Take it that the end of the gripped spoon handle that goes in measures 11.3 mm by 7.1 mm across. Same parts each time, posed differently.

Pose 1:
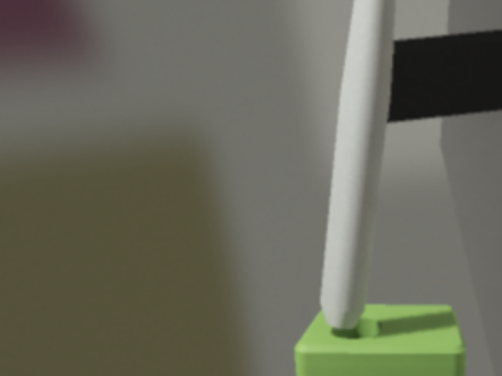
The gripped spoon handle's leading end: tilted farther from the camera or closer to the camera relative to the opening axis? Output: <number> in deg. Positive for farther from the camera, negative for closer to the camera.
-5
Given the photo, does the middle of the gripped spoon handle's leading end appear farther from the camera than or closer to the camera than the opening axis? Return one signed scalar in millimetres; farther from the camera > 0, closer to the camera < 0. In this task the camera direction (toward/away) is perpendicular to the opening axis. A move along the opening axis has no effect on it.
-3
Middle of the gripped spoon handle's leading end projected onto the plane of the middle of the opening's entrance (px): [340, 333]

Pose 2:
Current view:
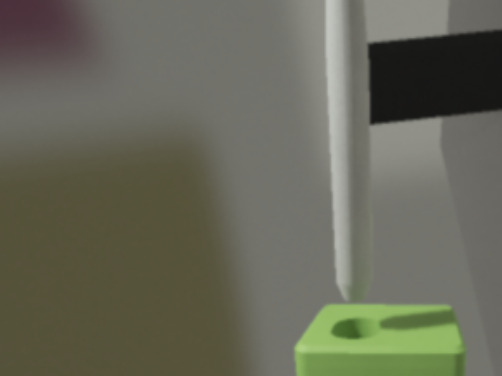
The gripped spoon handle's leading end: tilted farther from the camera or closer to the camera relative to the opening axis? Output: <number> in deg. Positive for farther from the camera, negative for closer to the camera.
0
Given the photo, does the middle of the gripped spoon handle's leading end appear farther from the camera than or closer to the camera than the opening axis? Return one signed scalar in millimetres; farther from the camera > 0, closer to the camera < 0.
0
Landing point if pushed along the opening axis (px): [356, 327]
